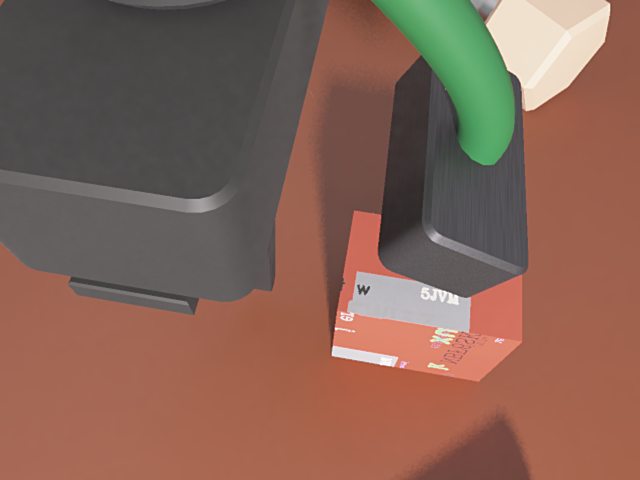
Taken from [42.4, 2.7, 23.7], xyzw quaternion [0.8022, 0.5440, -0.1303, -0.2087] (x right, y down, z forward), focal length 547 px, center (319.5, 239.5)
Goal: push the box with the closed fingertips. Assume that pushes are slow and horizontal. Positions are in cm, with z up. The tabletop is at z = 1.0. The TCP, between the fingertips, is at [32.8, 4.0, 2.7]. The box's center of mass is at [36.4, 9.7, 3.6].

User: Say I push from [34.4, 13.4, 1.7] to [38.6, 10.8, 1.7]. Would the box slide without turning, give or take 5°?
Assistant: No
